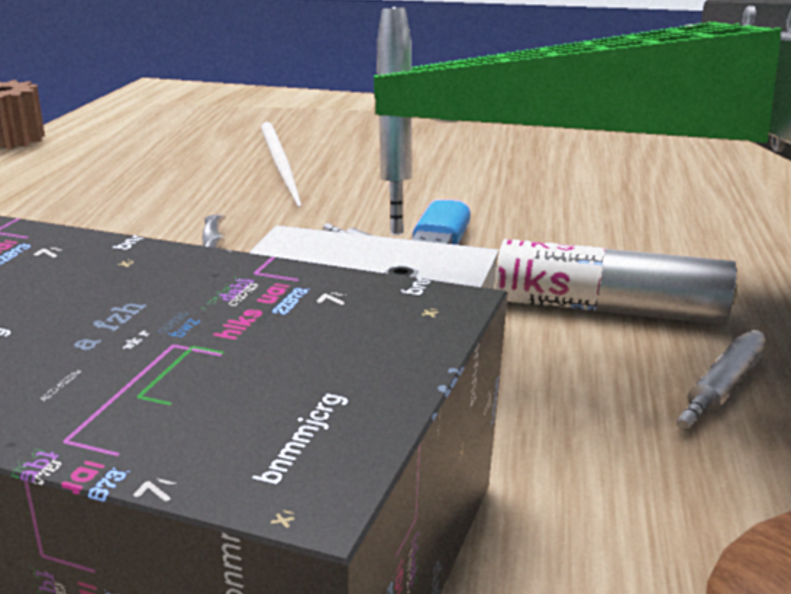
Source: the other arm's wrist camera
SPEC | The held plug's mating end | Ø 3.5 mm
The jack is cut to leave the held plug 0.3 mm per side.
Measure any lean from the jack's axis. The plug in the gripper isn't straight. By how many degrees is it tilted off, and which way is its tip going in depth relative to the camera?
9°, tip toward the camera
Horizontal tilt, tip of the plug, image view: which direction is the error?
Right
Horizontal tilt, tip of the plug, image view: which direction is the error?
Right
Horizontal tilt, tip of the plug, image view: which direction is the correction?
Left
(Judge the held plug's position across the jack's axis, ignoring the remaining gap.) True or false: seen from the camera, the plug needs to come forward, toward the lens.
False
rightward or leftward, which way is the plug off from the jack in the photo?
leftward
